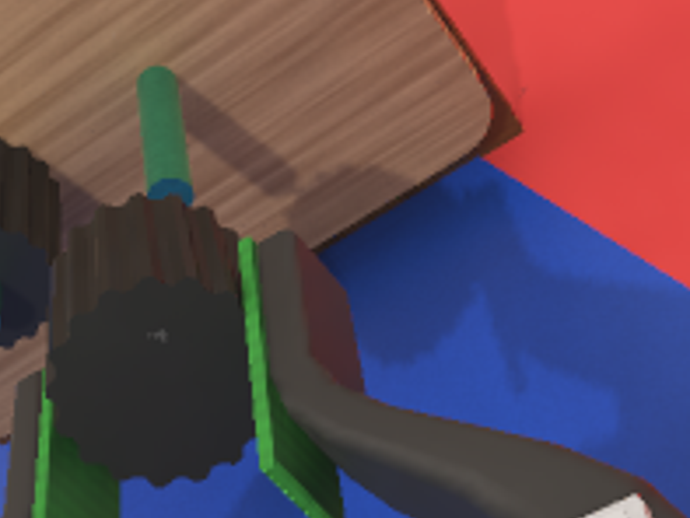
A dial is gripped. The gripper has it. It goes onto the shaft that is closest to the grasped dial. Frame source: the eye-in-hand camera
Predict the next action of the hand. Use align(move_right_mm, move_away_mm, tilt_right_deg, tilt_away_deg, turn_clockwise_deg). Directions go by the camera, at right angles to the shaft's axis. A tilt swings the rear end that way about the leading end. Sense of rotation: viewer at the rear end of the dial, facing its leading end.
align(3.0, 4.8, -1, 13, 0)
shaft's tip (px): (170, 197)
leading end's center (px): (151, 288)
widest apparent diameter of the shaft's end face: 47 px
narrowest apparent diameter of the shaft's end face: 39 px
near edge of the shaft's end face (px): (168, 177)
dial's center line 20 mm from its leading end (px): (164, 383)
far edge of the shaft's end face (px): (172, 217)
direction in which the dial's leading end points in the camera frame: [-0.06, -0.36, 0.93]
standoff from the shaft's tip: 22.9 mm
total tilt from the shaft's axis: 13 degrees
